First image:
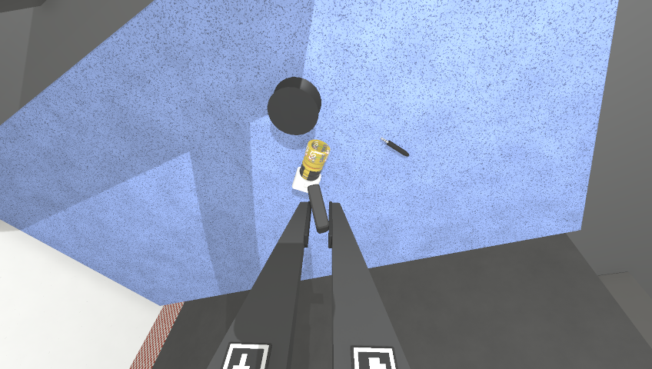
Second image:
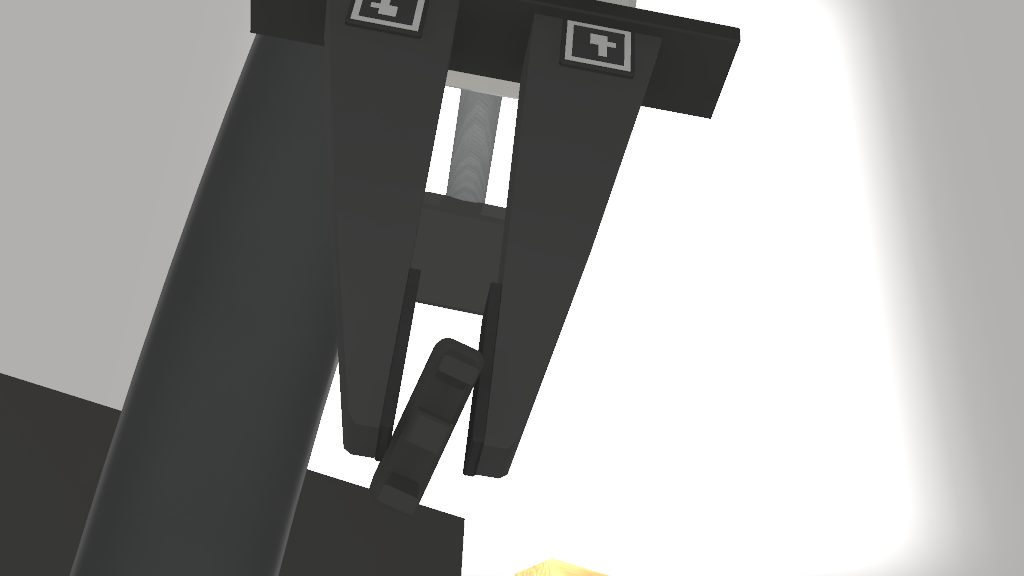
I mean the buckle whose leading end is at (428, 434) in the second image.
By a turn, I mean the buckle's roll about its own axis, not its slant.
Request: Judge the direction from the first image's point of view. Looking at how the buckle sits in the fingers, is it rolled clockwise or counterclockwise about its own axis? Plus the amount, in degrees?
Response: 15 degrees counterclockwise

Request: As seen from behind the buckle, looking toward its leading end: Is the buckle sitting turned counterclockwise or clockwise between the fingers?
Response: counterclockwise

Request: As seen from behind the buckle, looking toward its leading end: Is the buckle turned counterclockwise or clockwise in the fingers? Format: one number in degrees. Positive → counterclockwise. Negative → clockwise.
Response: 15
